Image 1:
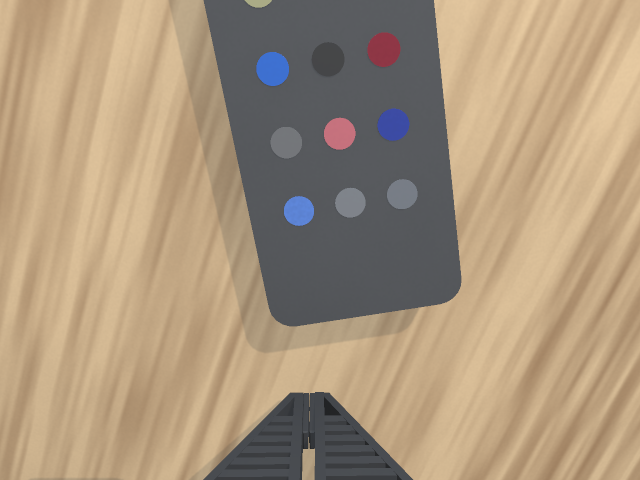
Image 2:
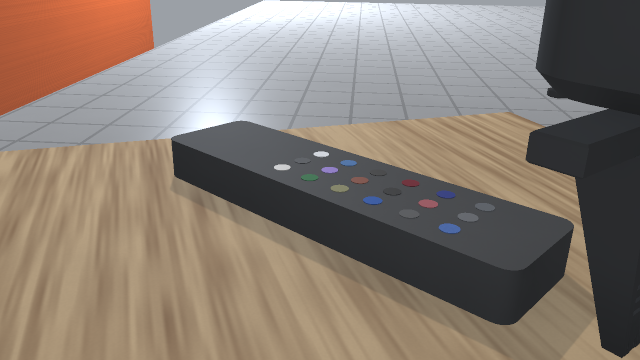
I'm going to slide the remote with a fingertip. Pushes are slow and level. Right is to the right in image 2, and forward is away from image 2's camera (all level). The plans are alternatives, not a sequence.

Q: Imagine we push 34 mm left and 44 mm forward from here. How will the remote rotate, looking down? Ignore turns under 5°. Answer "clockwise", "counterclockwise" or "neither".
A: neither

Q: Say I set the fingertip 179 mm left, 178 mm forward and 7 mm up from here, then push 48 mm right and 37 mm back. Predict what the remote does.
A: It slides along with almost no turn.

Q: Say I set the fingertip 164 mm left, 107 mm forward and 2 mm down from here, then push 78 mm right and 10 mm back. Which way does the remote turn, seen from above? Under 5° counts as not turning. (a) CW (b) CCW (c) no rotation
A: a

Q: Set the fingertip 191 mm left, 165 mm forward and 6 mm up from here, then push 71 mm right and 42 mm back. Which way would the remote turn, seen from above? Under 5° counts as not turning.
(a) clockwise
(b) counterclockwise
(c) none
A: c

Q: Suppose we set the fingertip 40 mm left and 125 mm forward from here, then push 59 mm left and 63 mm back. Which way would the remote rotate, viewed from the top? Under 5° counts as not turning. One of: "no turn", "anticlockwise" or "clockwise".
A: clockwise

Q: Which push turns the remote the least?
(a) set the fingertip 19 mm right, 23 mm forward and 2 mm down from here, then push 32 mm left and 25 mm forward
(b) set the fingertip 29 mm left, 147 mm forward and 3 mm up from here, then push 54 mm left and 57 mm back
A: (a)
